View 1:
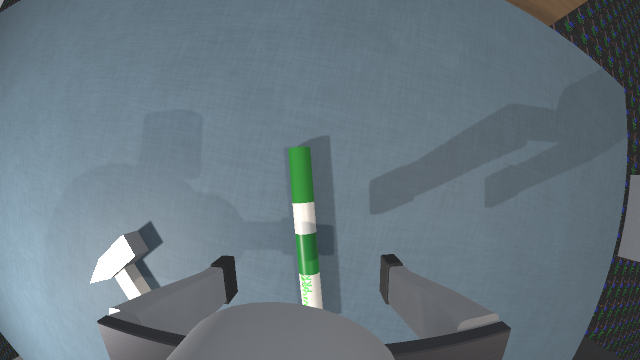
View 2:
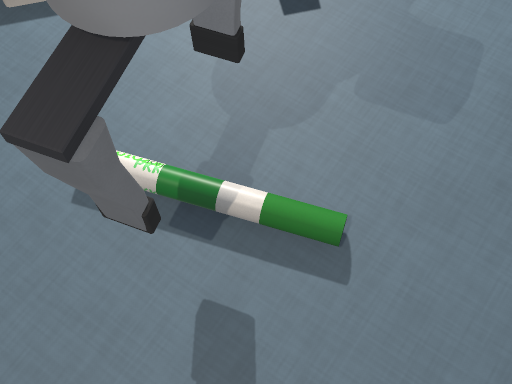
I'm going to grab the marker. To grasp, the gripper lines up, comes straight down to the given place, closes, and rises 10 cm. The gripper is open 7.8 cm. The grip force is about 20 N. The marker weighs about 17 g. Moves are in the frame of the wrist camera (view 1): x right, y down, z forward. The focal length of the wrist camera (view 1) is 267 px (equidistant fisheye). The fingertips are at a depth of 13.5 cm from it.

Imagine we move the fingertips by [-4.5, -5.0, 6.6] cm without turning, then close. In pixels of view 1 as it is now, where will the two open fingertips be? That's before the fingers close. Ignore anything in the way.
[206, 182] and [302, 180]

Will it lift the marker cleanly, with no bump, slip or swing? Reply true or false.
false

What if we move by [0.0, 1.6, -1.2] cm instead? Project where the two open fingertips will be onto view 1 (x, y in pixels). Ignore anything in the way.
[232, 308] and [382, 308]

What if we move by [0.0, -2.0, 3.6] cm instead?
[251, 228] and [369, 226]

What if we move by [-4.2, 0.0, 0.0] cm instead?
[171, 267] and [300, 275]

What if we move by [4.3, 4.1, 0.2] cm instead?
[314, 338] and [440, 326]
